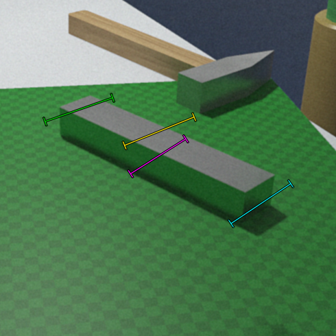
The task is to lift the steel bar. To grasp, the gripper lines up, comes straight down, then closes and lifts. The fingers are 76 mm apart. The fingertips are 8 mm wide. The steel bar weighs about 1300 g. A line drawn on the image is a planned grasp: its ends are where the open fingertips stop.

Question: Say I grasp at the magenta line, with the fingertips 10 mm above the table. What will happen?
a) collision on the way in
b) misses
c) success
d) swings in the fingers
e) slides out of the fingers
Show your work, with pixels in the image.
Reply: Open fingertips: (130, 173) and (185, 138)
Way in: clear.
The fingers overlap it by 16 mm from their tips.
Width at the pads: 37 mm
Once gripped, the pads press on it about 5° from head-on.
Weight: about 1300 g
Center of mass: (157, 152), 1 mm horizontally from the middle of where it's gripped
The pads can hold that.
Answer: c
